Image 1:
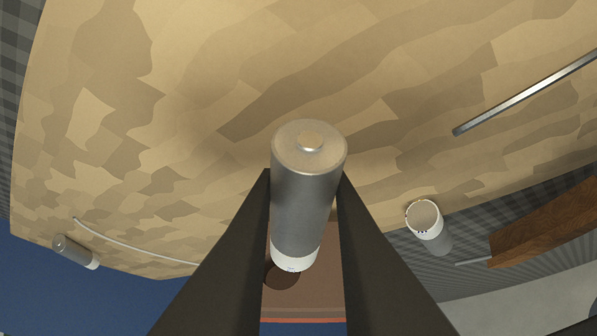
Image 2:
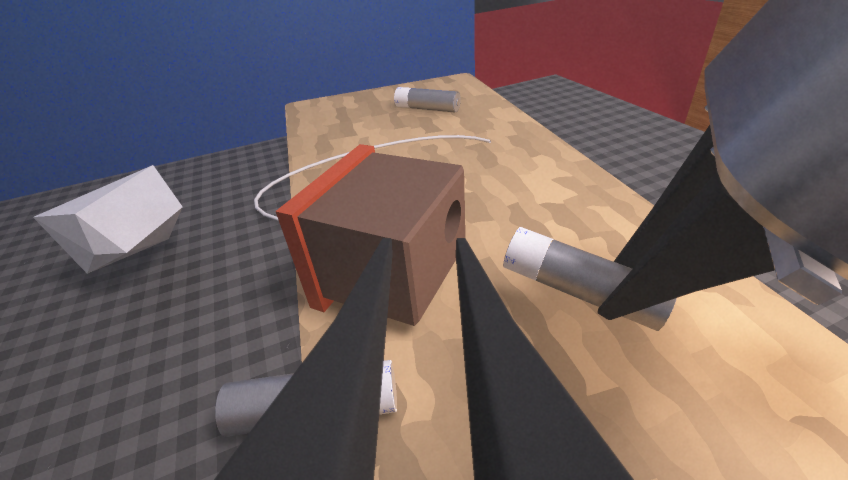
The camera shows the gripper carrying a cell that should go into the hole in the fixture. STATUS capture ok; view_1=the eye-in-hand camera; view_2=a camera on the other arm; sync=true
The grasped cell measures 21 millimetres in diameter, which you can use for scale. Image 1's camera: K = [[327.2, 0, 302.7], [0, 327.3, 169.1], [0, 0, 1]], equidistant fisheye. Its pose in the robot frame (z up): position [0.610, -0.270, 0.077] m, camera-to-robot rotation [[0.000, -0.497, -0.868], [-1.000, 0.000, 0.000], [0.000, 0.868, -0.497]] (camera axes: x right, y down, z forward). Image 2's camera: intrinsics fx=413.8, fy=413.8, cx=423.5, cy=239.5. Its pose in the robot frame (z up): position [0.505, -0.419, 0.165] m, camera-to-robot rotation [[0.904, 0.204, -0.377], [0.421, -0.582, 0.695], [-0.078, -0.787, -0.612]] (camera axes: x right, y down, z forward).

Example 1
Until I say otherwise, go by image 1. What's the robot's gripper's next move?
Tilt the cell's rear end 5° to the left and 8° toward the bottom of the picture, pivoting on its leading end. Move the cell 8.3 mm to the left and 1.7 mm toward the bottom of the picture. Then push it straight in.
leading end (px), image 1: [293, 250]
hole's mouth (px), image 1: [279, 269]
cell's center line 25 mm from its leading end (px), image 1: [297, 223]
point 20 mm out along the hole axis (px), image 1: [277, 260]
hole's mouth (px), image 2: [453, 221]
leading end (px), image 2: [511, 247]
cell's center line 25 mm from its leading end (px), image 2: [562, 267]
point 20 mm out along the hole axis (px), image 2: [490, 229]
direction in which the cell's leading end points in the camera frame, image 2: [-0.87, -0.36, 0.34]
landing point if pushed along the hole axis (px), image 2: [447, 233]
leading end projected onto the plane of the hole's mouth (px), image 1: [295, 266]
